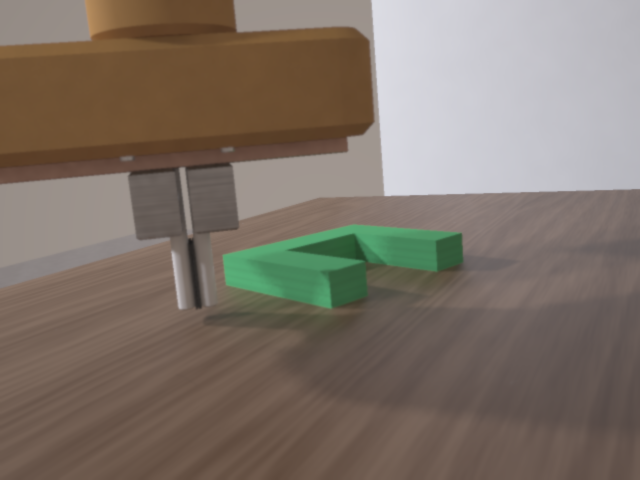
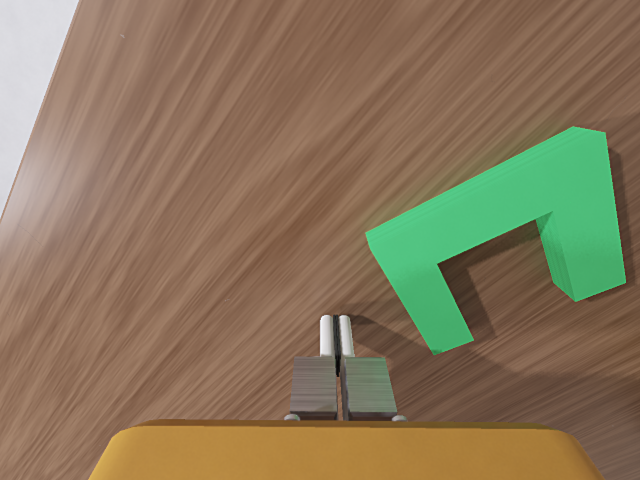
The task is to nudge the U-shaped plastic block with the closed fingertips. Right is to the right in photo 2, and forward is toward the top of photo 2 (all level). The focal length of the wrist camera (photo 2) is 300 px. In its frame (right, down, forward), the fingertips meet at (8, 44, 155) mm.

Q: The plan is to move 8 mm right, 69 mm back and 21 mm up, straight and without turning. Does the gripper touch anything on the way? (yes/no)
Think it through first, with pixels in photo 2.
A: Path of the gripper's tip: (335, 324) to (347, 441)
Height above the table: 6 mm to 26 mm
Nothing is in the way.
Answer: no
